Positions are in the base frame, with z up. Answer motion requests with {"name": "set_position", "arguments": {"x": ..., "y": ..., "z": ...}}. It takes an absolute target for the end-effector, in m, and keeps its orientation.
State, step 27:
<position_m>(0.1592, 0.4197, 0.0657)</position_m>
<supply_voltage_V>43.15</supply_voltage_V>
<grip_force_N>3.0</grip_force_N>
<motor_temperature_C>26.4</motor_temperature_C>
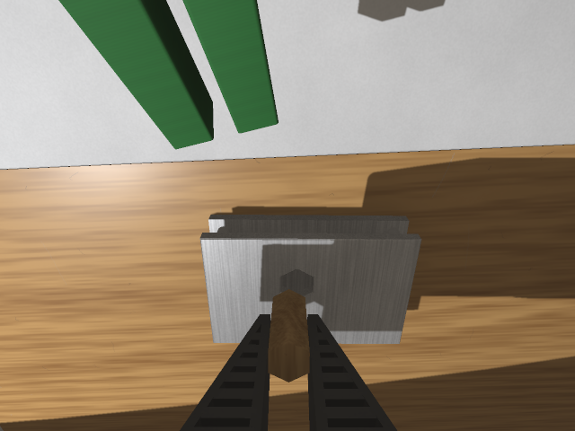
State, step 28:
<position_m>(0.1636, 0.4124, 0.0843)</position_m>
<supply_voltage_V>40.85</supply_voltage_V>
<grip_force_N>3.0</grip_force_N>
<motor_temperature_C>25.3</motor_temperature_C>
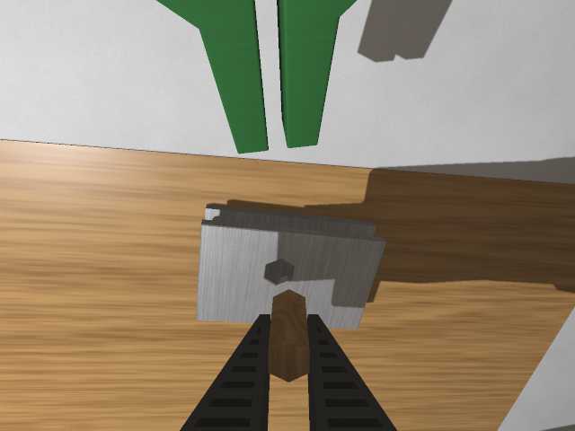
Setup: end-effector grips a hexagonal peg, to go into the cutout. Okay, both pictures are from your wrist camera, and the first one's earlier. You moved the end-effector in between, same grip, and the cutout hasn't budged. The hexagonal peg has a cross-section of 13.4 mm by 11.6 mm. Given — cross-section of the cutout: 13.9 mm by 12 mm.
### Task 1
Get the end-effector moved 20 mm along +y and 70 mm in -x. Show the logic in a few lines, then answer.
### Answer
Now at (0.1636, 0.4124, 0.0843)
Move by (-0.0700, 0.0200, 0.0000)
x: 0.1636 - 0.0700 = 0.0936
y: 0.4124 + 0.0200 = 0.4324
z: 0.0843 + 0.0000 = 0.0843
Answer: {"name": "set_position", "arguments": {"x": 0.0936, "y": 0.4324, "z": 0.0843}}
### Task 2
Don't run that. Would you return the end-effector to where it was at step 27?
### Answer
{"name": "set_position", "arguments": {"x": 0.1592, "y": 0.4197, "z": 0.0657}}
